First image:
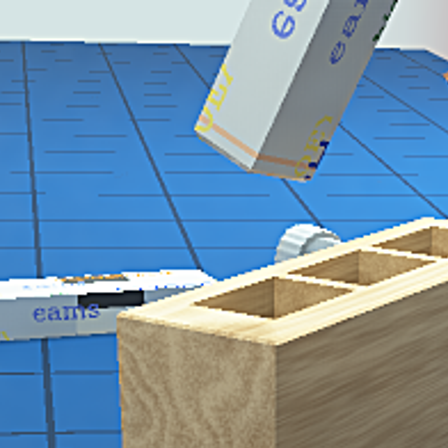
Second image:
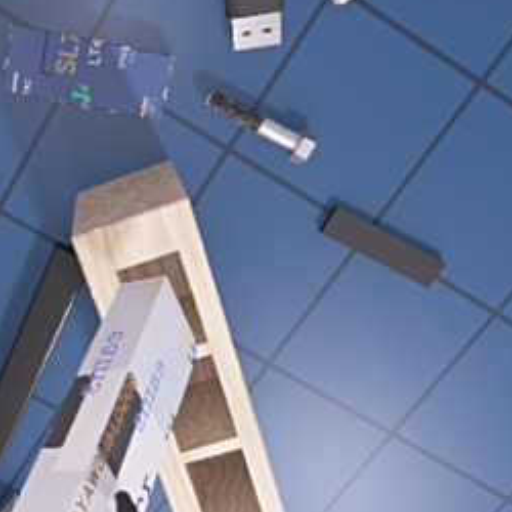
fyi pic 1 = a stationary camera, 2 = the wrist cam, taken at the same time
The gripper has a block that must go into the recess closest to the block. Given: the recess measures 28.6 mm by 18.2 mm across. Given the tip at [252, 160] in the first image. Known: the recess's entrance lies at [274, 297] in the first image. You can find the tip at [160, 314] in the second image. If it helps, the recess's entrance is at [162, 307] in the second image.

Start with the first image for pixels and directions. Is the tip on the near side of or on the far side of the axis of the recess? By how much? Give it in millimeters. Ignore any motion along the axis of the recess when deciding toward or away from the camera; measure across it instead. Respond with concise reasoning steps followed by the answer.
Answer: The first image: tip at [252, 160], recess at [274, 297]
The second image: tip at [160, 314], recess at [162, 307]
Let g be the gap along the axis, d the offset away from the first image's camera, and s the offset to the right in the first image
s ≈ -3.9 mm
In the first image it looks 21.7 mm out along the axis: 0.98 g + 0.22 d = 21.7
In the second image it looks 1.6 mm out along the axis: 0.35 g + 0.73 d + 0.59 s = 1.6
Solving: g = 23.5 mm, d = -5.9 mm
Final answer: 5.9 mm to the near side

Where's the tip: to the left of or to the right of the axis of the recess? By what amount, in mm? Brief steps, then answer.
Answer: Tip at [252, 160], recess at [274, 297]
Gap along the axis ≈ 23.5 mm
Pushed straight in, it lands at [253, 304]
Its miss has a component of 21.7 px left
Scale that way ≈ 5.59 px/mm
Offset = 21.7 / 5.59 = 3.9 mm
Final answer: 3.9 mm left

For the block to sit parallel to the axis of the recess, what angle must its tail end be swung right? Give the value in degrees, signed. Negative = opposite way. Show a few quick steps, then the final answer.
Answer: Tip at [252, 160]
20 mm back along its center line: [305, 44]
If it were straight, that would be at [251, 27]
The difference has a component of 54.5 px right
At about 6.12 px/mm, that's 54.5 / 6.12 = 8.9 mm
Its tail end leans asin(8.9 / 20) = 26° that way, so its tip points left
Final answer: -26

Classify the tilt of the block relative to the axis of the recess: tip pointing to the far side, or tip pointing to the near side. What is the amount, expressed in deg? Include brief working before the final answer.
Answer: If it were straight, the block would be seen about 82° from end-on
It's seen about 81° from end-on
Its tail end leans 82 - 81 = 1° to the near side, so its tip points to the far side
Final answer: 1 deg to the far side

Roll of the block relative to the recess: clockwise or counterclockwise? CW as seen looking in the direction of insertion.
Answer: counterclockwise
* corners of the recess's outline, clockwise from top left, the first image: [187, 304], [274, 276], [357, 290], [274, 319]
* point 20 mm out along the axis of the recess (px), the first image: [274, 177]
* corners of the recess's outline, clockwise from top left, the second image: [115, 270], [179, 249], [208, 342], [147, 361]
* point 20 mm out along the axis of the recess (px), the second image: [168, 334]
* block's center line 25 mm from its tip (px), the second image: [133, 383]
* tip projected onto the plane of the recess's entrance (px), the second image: [155, 284]

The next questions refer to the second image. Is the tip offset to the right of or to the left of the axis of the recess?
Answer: left

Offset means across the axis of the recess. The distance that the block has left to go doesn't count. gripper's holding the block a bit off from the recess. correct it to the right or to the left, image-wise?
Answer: to the right

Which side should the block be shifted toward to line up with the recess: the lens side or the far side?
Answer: the far side

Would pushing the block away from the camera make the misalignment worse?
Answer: No
